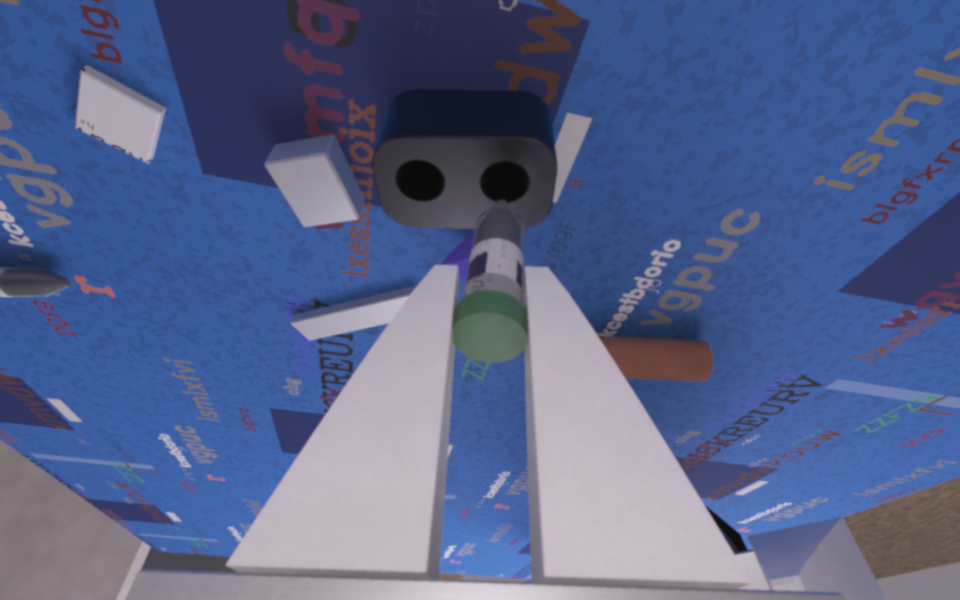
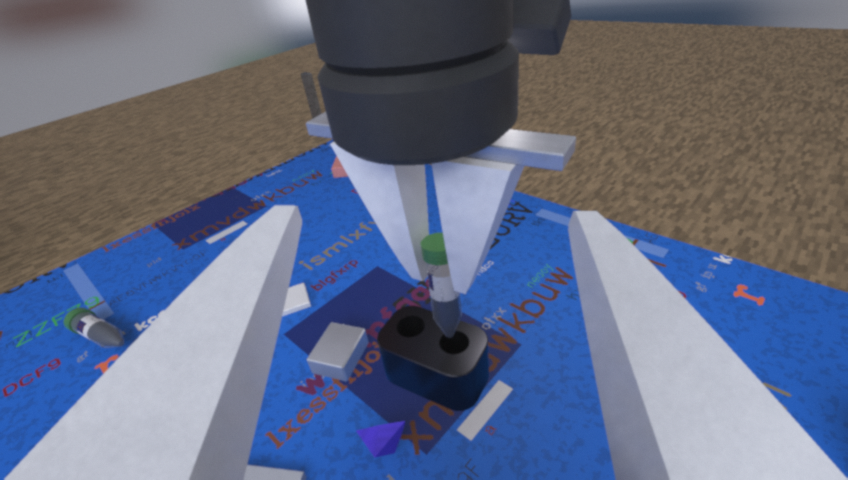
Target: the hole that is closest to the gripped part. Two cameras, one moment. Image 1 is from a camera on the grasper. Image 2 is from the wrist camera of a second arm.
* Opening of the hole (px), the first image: (504, 182)
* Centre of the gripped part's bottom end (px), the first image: (502, 204)
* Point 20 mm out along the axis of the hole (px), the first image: (505, 223)
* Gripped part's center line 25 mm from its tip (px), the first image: (497, 253)
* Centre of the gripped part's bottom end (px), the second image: (449, 335)
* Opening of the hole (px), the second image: (454, 342)
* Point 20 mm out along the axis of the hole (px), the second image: (451, 315)
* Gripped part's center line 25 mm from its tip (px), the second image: (445, 296)
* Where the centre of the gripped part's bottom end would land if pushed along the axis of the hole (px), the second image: (450, 345)
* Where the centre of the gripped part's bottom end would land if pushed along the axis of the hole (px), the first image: (502, 189)

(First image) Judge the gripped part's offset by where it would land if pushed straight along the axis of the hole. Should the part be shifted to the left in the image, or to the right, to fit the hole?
It should be shifted to the right.

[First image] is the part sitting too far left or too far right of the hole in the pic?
too far left

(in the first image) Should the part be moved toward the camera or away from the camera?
toward the camera

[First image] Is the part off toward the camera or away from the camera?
away from the camera

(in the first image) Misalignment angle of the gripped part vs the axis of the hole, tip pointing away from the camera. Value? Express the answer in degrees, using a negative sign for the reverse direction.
6

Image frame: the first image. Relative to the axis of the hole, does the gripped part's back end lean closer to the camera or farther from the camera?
Closer

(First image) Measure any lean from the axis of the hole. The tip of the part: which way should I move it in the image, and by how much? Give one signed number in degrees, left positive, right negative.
3°

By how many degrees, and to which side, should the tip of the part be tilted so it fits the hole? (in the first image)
3° to the left

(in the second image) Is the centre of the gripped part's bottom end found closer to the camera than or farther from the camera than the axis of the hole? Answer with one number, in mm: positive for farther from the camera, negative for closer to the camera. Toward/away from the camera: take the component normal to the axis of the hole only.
-1.8

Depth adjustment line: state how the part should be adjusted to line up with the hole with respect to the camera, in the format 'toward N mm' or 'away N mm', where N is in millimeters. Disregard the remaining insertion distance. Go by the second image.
away 1.8 mm
